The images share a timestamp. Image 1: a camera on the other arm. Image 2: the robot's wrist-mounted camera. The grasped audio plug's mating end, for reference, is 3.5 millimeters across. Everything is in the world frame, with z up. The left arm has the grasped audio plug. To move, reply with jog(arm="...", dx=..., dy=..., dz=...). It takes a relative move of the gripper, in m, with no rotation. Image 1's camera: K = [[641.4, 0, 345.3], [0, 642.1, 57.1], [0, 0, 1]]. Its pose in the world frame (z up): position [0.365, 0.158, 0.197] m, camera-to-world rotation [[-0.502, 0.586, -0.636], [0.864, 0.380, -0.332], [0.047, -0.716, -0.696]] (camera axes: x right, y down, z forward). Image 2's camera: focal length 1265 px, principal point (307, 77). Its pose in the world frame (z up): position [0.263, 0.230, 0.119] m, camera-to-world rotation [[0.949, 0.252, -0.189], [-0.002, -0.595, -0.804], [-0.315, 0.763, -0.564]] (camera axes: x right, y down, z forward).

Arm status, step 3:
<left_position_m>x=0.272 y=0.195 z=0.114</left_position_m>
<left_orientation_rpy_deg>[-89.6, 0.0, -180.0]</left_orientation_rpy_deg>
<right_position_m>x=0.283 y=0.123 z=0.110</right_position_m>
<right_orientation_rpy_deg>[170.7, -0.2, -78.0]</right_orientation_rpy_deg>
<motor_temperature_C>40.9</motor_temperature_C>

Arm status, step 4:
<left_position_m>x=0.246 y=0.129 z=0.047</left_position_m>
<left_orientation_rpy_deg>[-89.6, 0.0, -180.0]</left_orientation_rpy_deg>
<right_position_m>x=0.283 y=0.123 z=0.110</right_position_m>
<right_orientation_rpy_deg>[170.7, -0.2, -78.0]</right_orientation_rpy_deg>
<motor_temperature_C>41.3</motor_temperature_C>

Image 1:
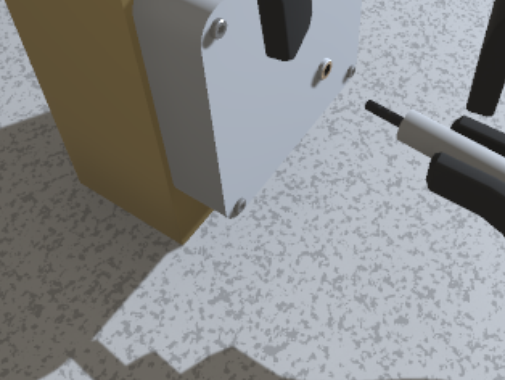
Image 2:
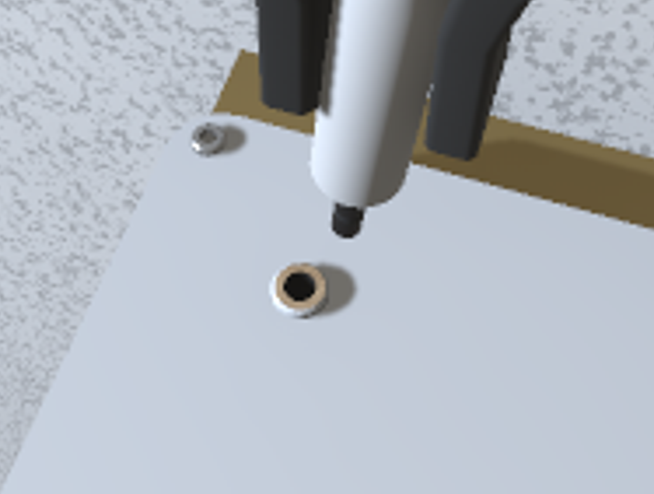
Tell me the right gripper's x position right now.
0.283 m

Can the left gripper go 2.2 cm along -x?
jog(arm="left", dx=-0.022, dy=0.000, dz=0.000)

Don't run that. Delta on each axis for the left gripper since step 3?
x=-0.026 y=-0.066 z=-0.067
